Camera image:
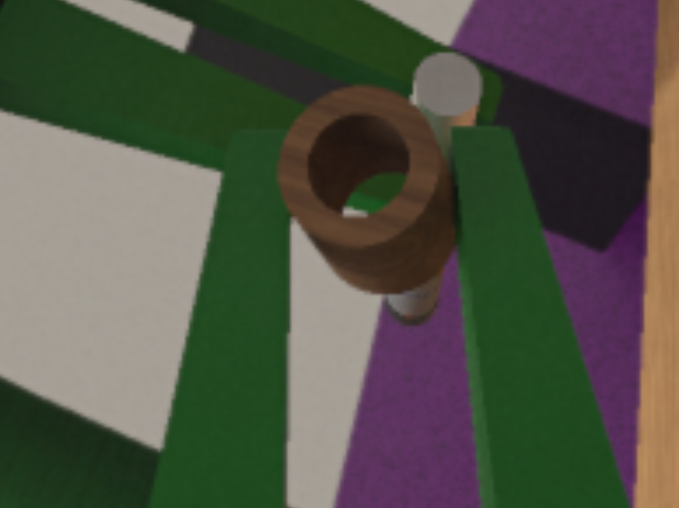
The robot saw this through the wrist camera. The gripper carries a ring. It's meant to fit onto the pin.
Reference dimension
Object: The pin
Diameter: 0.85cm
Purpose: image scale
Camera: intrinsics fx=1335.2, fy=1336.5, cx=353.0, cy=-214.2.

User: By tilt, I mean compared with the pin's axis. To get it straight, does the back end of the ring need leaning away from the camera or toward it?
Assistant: Away from the camera
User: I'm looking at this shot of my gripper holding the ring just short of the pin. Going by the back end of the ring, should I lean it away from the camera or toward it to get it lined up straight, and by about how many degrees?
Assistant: Away from the camera, 3°
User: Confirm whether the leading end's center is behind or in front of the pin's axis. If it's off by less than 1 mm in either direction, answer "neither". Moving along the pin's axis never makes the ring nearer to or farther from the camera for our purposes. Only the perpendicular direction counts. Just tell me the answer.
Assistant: in front
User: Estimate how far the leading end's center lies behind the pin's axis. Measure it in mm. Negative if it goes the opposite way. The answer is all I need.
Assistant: -19.9
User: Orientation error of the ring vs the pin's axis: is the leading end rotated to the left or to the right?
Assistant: right
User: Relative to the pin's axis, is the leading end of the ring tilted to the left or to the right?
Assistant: right
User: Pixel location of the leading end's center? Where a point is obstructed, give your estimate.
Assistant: (388, 219)
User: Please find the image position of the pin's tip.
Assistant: (447, 83)
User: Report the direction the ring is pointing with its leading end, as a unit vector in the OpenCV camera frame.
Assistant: [0.19, 0.56, 0.81]
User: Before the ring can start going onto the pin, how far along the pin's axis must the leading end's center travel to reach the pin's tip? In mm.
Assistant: 6.1 mm
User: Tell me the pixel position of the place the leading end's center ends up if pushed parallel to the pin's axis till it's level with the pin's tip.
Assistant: (386, 236)
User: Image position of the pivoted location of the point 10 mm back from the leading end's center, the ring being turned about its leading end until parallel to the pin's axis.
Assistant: (391, 188)
